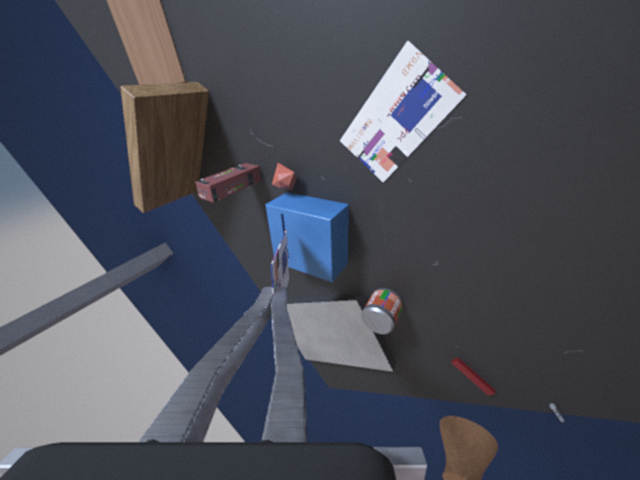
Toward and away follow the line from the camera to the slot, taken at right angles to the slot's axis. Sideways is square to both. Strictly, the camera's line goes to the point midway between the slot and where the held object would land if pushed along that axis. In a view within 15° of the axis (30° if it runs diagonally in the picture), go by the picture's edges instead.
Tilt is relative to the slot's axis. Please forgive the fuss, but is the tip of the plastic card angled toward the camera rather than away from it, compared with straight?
No
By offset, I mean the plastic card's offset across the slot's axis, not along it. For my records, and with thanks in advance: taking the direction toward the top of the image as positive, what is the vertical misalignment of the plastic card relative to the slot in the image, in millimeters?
-15.7 mm
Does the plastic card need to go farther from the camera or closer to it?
Farther from the camera, by 5.7 mm.
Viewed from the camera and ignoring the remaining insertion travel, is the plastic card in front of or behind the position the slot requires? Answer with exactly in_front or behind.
in_front
